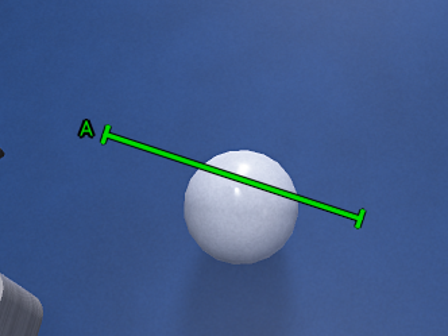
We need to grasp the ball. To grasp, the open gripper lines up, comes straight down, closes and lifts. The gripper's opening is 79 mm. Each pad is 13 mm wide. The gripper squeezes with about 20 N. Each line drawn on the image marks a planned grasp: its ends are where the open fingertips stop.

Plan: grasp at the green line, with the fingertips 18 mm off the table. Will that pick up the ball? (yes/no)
yes
